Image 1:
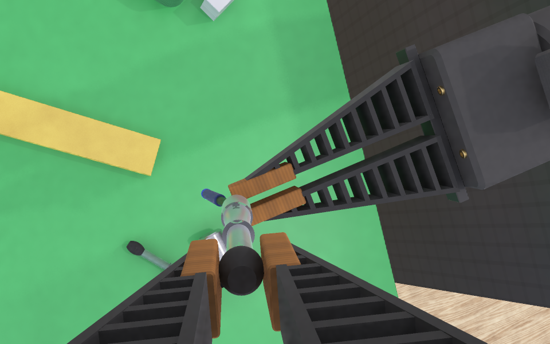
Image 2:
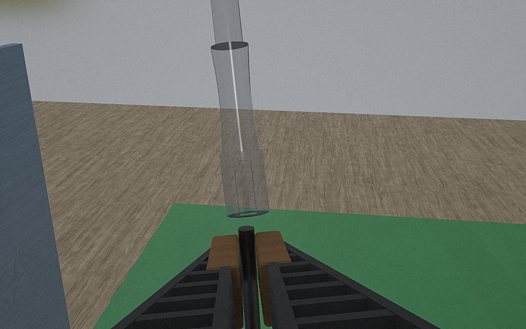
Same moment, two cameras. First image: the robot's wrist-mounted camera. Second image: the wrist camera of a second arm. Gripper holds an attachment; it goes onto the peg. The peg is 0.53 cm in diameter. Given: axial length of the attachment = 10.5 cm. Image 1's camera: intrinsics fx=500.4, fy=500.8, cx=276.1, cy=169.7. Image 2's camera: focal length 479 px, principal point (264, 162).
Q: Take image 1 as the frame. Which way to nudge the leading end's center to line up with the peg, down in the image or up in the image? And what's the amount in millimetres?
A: down, 0.4 mm
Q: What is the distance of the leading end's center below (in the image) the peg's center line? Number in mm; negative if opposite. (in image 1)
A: -0.4
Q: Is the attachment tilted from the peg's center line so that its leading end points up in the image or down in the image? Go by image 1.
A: up
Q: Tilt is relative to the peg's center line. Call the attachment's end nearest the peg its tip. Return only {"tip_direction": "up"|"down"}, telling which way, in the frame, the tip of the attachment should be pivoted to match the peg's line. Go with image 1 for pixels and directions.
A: {"tip_direction": "down"}
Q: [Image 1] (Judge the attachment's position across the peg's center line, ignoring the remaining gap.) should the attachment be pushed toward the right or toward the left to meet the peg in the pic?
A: toward the right
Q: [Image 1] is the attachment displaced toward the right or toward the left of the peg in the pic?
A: toward the left
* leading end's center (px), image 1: (236, 208)
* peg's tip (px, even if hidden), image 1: (237, 209)
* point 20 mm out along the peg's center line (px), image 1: (245, 212)
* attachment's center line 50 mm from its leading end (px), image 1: (238, 233)
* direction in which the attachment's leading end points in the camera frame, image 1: [-0.09, -0.11, 0.99]
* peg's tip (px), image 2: (246, 228)
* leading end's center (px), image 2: (248, 213)
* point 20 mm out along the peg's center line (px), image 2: (242, 167)
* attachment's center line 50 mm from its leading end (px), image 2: (231, 59)
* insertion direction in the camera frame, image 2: [0.06, 0.98, 0.21]
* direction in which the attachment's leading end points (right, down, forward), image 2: [0.11, 0.99, 0.03]
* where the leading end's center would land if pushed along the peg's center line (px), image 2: (248, 226)
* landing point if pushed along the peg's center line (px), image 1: (234, 208)
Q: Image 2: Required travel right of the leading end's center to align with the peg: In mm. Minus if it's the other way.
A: -1.0
